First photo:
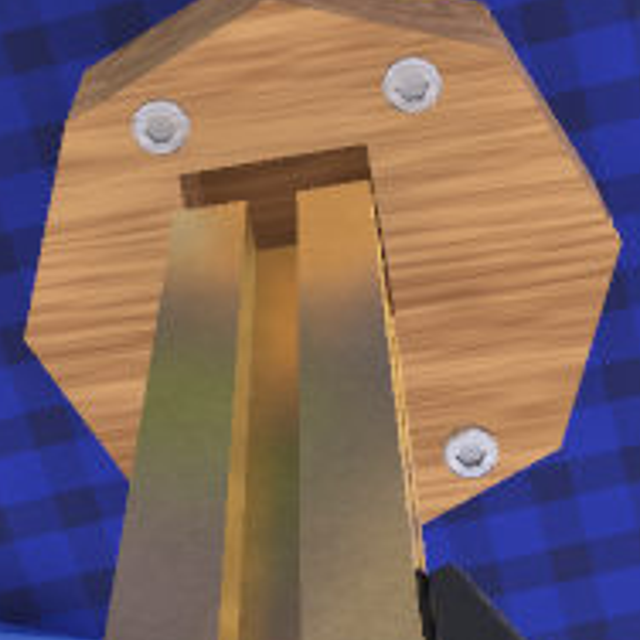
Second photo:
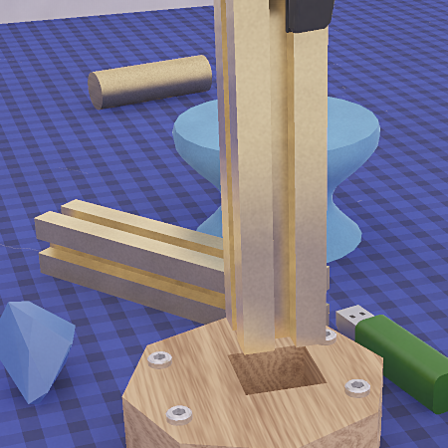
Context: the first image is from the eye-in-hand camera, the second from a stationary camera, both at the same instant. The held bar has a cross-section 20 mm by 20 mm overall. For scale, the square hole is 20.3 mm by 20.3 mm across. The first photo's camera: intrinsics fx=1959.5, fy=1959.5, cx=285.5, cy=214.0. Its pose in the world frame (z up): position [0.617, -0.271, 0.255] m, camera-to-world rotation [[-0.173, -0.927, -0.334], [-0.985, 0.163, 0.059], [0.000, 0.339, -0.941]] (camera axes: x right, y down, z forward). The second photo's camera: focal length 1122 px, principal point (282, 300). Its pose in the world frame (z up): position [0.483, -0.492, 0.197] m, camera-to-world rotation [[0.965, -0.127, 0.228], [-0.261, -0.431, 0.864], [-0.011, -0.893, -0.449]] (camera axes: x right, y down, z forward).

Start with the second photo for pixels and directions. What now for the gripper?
It's lined up and straight, so push it straight in.
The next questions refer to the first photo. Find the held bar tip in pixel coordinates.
(288, 286)
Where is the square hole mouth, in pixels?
(288, 247)
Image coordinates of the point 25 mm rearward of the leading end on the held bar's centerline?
(288, 389)
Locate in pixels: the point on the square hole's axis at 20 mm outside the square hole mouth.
(288, 319)
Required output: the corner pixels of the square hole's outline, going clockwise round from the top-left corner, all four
(178, 174), (366, 143), (395, 317), (213, 347)
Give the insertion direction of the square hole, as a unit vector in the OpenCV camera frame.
[0.00, -0.34, 0.94]
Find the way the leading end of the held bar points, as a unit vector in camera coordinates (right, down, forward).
[0.00, -0.34, 0.94]
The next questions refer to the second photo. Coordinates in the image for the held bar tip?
(274, 329)
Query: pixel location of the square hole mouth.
(276, 368)
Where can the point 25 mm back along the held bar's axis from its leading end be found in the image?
(273, 235)
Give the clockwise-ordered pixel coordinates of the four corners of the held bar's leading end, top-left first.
(225, 317), (302, 306), (325, 343), (244, 354)
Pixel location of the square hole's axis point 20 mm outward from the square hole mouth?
(274, 296)
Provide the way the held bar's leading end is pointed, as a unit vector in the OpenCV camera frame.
[0.01, 0.89, 0.45]
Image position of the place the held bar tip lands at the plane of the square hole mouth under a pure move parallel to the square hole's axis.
(275, 368)
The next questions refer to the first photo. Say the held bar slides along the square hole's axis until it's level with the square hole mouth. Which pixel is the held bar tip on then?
(288, 248)
